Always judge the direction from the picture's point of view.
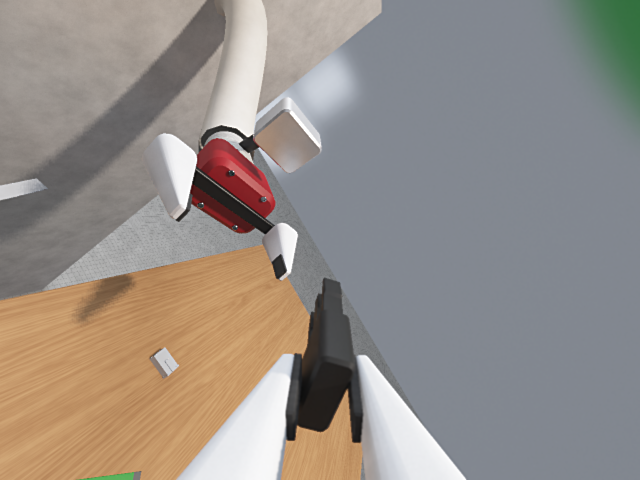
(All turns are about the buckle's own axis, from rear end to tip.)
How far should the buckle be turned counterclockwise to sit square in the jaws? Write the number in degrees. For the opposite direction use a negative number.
+18
